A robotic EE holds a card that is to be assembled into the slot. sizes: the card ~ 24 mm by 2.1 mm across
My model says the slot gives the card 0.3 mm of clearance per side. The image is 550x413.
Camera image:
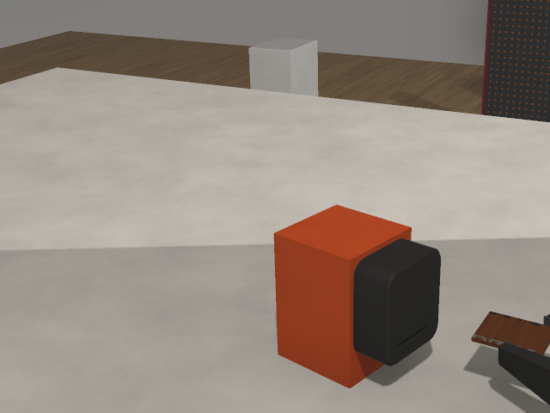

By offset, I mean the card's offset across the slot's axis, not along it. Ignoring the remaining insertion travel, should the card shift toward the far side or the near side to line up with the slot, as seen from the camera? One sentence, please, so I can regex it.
It should shift toward the near side.

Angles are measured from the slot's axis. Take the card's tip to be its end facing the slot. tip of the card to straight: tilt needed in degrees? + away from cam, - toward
+9°

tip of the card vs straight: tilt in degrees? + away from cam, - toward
-9°

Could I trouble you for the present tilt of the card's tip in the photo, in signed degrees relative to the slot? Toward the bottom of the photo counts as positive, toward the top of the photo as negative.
+6°

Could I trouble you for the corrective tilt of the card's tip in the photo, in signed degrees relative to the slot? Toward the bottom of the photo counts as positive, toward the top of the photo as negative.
-6°

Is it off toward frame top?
Yes

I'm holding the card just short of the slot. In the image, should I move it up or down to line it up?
down

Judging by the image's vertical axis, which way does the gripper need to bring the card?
Down
